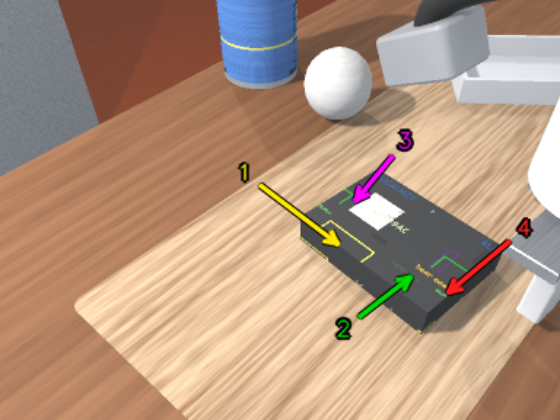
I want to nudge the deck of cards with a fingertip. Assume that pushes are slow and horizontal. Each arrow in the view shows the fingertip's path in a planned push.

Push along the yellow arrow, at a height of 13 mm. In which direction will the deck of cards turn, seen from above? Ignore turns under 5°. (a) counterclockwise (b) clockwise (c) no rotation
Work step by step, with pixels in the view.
The push goes from (260, 185) to (337, 243).
In the view, it goes mostly right.
The center of mass is at (396, 243). Projected to the push's height, it's at (397, 239).
The push's line passes below the center of mass.
Pushing right, below the center of mass, turns it counterclockwise.
Answer: a
